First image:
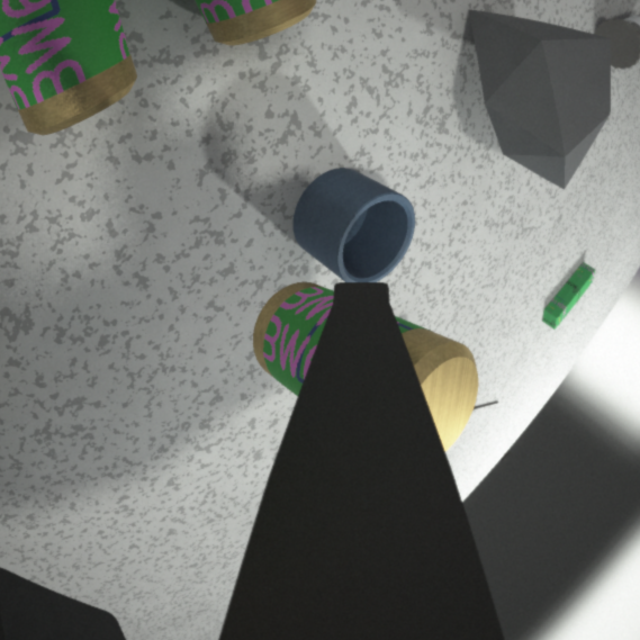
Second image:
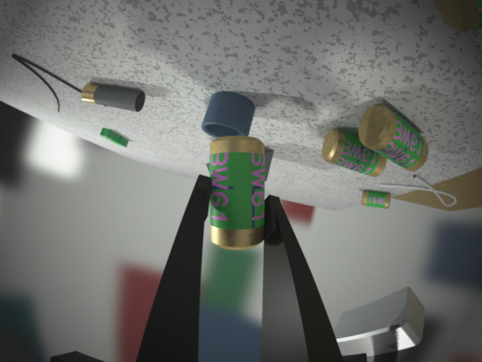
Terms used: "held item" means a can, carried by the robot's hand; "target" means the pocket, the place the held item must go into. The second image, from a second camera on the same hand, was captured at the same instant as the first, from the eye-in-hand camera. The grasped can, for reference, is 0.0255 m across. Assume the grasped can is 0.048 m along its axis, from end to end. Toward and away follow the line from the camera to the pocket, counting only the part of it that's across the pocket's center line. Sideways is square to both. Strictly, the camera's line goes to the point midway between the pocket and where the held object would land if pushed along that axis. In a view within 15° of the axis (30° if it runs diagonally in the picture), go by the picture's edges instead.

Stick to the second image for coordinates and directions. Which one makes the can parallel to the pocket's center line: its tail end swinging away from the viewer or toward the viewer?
toward

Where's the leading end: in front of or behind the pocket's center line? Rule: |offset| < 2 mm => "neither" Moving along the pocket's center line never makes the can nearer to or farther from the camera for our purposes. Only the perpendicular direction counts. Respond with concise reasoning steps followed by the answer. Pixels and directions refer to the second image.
The second image: leading end at [237, 140], pocket at [224, 133]
The first image: leading end at [293, 329], pocket at [379, 241]
Let g be the gap along the axis, d the offset away from the second image's camera, and s the offset to the right in the second image
s ≈ 8.1 mm
In the second image it looks 1.4 mm out along the axis: 0.95 g + 0.32 d - 0.01 s = 1.4
In the first image it looks 29.9 mm across the axis (down is positive): -0.82 d - 0.57 s = 29.9
Solving: g = 15.7 mm, d = -42.1 mm
=> in front

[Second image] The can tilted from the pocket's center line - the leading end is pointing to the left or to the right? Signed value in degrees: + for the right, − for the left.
-15

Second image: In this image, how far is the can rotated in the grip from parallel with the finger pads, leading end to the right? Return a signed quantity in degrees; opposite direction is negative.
-16
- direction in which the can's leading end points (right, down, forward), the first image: [-0.65, -0.30, 0.70]
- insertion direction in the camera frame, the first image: [-0.64, -0.54, 0.55]
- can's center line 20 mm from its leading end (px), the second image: [237, 183]
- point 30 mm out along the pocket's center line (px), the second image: [212, 175]
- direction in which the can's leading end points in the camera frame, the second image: [0.00, -1.00, 0.01]
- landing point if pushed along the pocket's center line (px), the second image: [245, 111]
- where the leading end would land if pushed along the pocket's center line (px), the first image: [262, 297]

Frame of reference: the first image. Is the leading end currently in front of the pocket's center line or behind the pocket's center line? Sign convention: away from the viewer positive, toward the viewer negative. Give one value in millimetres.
-25.7

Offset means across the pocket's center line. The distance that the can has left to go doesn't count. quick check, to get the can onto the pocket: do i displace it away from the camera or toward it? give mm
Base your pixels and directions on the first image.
away from the camera, 25.7 mm
